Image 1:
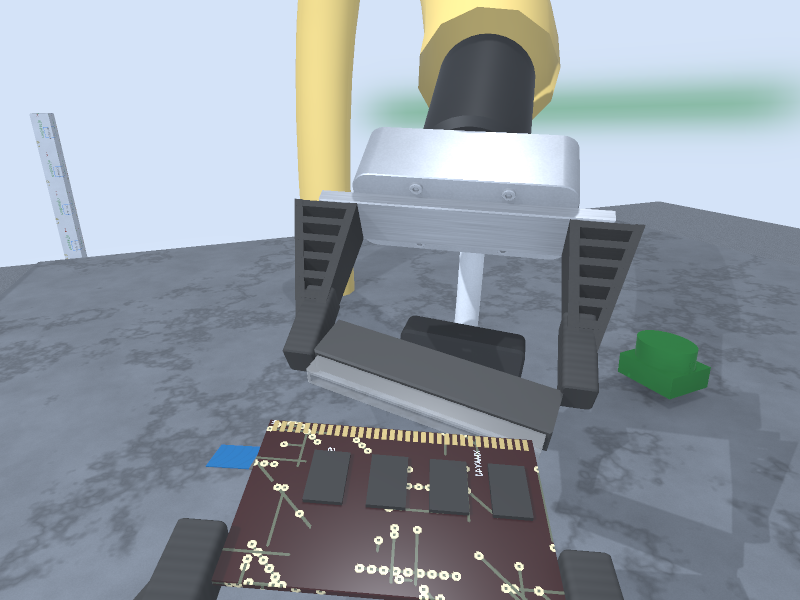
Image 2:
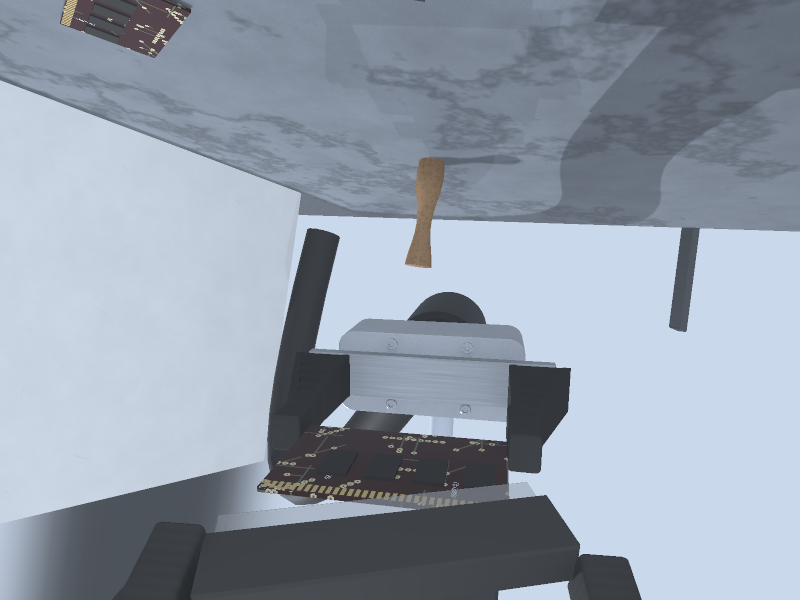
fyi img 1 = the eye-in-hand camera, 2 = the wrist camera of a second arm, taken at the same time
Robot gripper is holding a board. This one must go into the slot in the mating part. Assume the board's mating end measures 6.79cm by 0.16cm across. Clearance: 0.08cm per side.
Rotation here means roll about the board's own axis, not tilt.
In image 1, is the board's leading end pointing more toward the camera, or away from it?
away
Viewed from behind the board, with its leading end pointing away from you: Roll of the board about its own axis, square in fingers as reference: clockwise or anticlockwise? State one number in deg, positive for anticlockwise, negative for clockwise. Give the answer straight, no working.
0
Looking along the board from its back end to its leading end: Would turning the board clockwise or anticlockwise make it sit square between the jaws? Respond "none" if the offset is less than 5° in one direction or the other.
none
